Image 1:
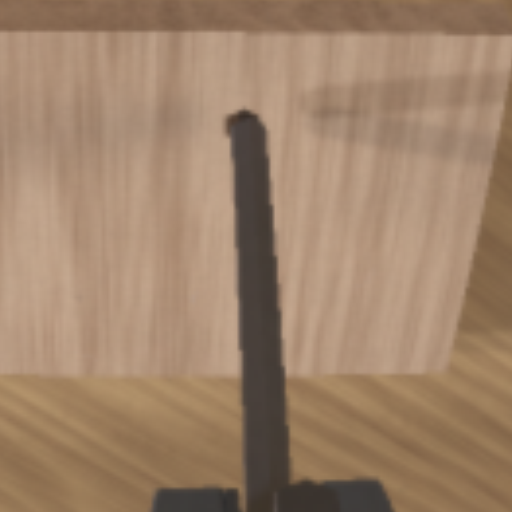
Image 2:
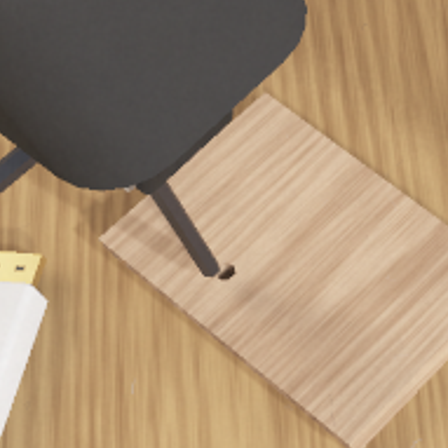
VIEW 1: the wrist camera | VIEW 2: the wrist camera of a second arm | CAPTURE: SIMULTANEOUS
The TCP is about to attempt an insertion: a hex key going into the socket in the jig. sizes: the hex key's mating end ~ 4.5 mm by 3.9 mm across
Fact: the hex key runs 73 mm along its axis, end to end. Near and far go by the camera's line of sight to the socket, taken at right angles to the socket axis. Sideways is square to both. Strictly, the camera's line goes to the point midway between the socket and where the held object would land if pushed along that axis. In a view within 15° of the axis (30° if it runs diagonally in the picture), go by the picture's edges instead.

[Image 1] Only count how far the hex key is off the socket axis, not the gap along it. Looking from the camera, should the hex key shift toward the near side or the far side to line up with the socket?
Far side
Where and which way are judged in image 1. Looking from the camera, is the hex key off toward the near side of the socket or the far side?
Near side
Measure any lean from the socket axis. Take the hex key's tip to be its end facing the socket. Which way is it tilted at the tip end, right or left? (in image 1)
right
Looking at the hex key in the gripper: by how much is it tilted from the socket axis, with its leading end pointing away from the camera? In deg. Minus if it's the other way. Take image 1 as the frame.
-1
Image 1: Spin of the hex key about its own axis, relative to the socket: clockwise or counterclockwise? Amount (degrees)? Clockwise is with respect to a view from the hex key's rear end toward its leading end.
Unclear from this view: probably between 18 degrees clockwise and 11 degrees counterclockwise. A closer look or another angle would help.
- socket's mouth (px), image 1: (243, 125)
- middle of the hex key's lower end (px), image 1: (248, 132)
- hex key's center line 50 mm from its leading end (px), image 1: (267, 492)
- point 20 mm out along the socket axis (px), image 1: (257, 240)
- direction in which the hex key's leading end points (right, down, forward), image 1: [0.06, -0.57, 0.82]
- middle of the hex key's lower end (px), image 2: (211, 269)
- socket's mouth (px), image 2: (225, 272)
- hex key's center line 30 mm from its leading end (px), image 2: (169, 204)
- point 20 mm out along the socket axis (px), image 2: (196, 229)
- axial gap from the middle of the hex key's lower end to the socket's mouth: 4.5 mm
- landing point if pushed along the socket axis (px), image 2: (217, 279)
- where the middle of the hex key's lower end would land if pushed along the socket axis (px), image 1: (245, 108)
